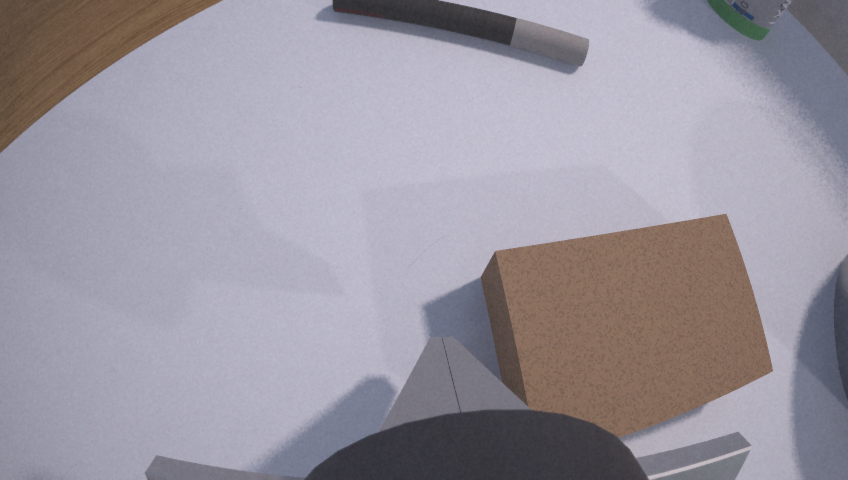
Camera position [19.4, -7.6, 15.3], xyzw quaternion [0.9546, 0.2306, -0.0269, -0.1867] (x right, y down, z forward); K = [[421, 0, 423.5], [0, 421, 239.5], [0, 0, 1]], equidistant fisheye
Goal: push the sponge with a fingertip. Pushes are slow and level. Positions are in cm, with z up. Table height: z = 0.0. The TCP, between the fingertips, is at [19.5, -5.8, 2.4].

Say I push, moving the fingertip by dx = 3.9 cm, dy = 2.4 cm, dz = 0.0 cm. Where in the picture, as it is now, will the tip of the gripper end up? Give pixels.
[580, 331]

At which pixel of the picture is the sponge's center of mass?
[637, 328]

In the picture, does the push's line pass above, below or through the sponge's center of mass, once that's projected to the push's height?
Through it

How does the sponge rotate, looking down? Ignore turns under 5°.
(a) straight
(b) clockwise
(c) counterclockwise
a
